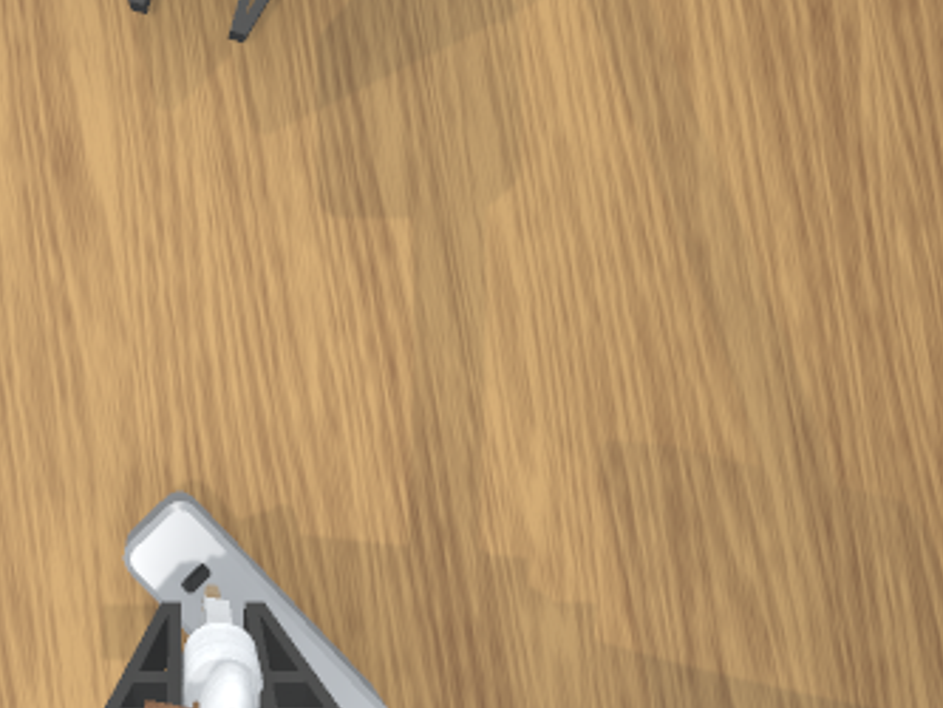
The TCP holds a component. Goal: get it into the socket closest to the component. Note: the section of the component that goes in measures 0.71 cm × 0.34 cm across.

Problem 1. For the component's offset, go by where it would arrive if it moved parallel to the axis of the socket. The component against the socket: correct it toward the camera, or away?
toward the camera
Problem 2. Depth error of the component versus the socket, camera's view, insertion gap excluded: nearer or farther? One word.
farther
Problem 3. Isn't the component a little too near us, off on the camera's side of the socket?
No
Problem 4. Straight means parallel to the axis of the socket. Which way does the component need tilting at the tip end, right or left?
Left
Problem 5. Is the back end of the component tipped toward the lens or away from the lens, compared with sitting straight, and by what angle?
Away from the lens, 6°
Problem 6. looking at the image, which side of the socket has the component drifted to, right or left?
right
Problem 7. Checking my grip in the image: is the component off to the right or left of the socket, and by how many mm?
Right, 2 mm
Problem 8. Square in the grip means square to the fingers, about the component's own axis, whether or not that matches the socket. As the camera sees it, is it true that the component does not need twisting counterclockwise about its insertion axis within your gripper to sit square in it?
No
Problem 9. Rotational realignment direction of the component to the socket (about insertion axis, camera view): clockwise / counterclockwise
clockwise
